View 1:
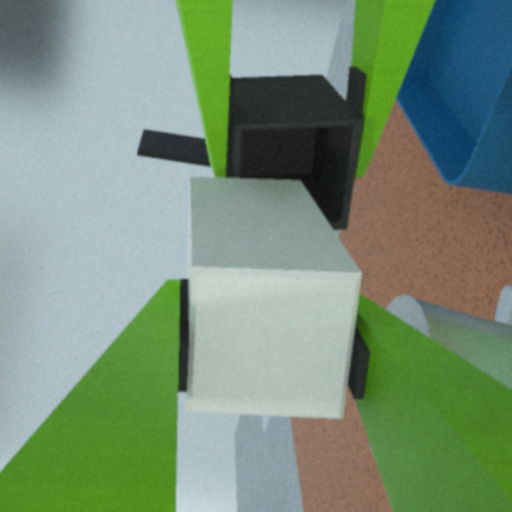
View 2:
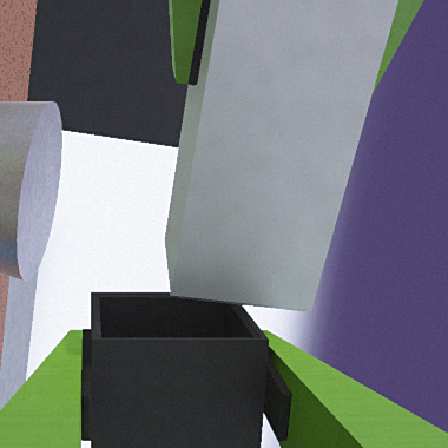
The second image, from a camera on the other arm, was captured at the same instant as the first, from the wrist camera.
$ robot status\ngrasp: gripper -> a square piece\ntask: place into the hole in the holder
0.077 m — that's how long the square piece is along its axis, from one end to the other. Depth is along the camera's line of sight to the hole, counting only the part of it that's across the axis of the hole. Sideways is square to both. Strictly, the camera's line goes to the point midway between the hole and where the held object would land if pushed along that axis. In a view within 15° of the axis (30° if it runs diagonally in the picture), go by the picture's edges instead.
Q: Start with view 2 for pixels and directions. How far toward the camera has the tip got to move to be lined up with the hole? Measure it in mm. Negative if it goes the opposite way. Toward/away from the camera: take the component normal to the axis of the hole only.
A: 16.5
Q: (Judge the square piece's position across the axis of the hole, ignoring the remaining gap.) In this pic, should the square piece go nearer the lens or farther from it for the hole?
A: Nearer
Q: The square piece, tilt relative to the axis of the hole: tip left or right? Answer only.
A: left
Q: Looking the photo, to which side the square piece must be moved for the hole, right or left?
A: Left
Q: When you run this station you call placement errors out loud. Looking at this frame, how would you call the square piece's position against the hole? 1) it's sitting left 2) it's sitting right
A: 2
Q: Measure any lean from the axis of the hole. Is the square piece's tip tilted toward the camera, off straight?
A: No.
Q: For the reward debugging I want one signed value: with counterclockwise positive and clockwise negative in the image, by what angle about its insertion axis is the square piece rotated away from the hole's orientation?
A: -3°
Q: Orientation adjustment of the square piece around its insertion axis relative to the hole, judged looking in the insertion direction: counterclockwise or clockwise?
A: counterclockwise
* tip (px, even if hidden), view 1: (241, 229)
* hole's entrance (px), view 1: (294, 180)
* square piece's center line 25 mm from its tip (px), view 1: (248, 257)
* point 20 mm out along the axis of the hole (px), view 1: (310, 210)
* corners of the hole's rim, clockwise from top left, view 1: (243, 131), (354, 127), (341, 224), (239, 228)
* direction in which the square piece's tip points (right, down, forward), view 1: [0.03, -0.31, 0.95]
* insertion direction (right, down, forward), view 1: [-0.07, -0.50, 0.86]
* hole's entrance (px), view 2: (169, 312)
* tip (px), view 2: (230, 275)
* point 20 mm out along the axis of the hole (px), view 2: (172, 232)
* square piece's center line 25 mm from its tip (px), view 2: (249, 185)
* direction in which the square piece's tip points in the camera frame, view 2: [-0.09, 0.89, 0.45]
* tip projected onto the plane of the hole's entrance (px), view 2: (229, 297)
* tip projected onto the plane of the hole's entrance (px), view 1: (238, 220)
